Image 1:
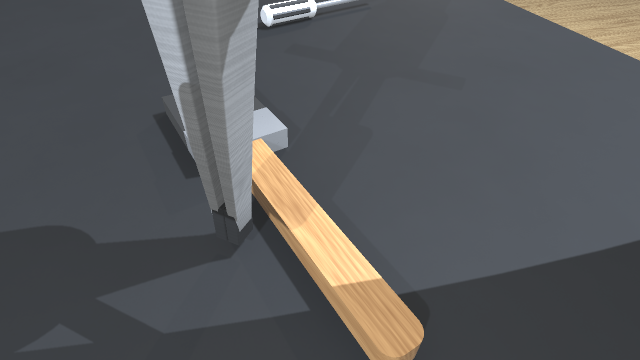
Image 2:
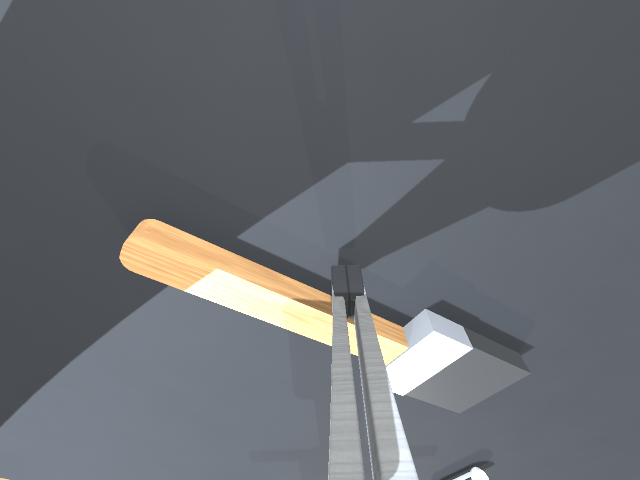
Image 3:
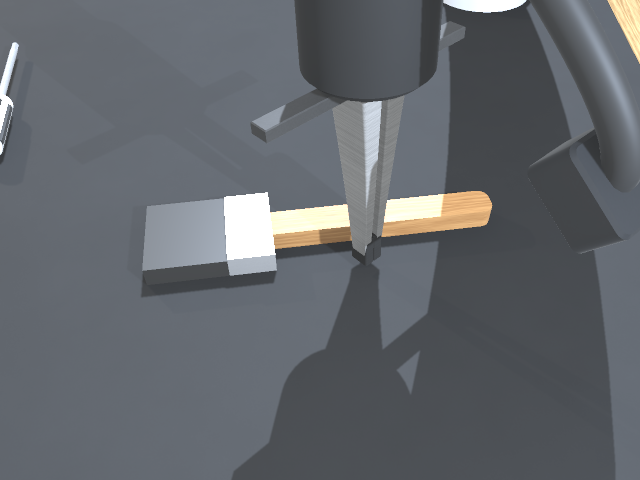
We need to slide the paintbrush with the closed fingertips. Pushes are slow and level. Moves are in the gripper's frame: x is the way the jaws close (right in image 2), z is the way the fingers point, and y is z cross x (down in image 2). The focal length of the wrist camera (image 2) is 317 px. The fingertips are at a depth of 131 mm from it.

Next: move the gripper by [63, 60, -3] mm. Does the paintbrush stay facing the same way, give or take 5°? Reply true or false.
false

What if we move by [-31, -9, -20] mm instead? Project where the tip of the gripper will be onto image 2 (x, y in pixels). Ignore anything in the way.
[261, 300]

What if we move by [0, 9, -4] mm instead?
[345, 296]

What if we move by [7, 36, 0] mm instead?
[357, 325]
